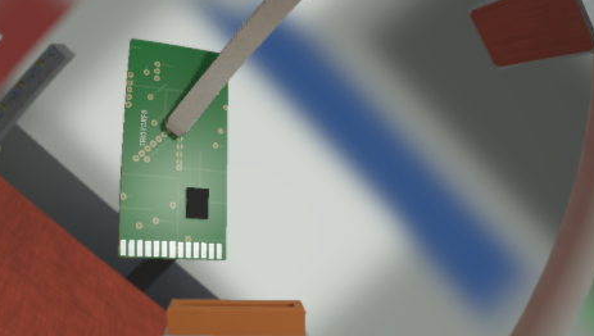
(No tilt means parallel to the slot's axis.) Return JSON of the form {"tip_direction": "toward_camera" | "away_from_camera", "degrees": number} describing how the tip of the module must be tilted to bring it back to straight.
{"tip_direction": "away_from_camera", "degrees": 13.9}
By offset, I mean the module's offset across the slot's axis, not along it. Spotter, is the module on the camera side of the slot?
Yes
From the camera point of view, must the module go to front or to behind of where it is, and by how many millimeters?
To behind, 5.1 mm
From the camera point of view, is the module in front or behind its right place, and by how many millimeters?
In front, 5.1 mm
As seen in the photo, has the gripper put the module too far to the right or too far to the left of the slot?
It has put it too far to the left.
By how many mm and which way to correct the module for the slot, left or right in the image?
15.6 mm right
